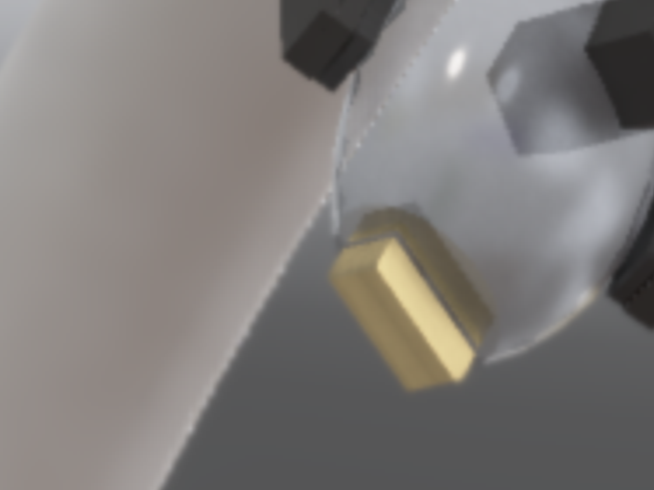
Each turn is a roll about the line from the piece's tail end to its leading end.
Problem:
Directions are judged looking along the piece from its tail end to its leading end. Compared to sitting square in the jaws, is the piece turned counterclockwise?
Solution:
yes
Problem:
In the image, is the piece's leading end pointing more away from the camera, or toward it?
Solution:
toward
